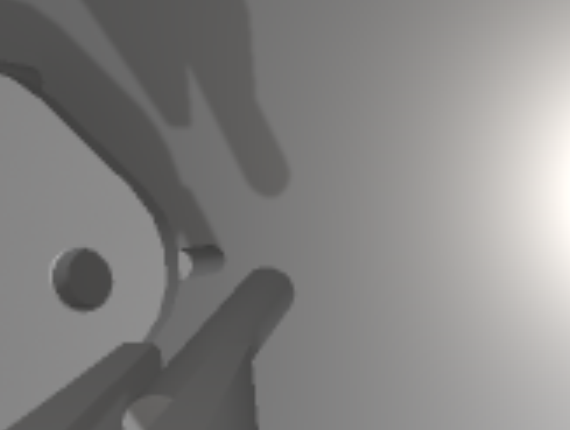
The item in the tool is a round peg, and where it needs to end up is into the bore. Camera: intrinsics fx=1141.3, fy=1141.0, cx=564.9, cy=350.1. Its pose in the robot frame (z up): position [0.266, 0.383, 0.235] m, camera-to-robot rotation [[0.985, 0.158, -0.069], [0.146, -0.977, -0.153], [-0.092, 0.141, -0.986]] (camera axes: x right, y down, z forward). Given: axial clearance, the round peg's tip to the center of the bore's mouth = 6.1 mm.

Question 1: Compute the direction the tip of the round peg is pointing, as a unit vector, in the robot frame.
[-0.12, 0.19, -0.97]

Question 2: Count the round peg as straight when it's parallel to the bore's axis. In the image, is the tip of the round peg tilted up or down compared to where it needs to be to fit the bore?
up

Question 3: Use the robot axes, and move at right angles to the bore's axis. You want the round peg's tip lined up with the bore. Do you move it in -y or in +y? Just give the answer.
-y

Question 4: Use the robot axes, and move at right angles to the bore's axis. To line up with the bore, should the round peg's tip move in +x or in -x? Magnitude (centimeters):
3.23 cm -x

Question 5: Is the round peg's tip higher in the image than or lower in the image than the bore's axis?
Lower

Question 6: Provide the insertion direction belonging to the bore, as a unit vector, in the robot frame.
[0.00, 0.00, -1.00]

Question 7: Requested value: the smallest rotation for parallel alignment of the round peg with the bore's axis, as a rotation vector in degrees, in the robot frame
[-11, -7, 0]

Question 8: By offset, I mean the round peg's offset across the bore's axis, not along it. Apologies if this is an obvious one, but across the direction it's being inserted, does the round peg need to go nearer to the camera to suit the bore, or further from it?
further
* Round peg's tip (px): (268, 292)
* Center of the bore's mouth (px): (80, 279)
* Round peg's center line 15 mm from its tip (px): (242, 324)
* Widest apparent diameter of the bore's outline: 63 px
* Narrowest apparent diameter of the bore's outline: 58 px
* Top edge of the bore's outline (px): (73, 248)
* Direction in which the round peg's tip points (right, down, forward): [-0.01, -0.34, 0.94]
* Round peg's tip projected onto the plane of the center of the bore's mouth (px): (282, 288)
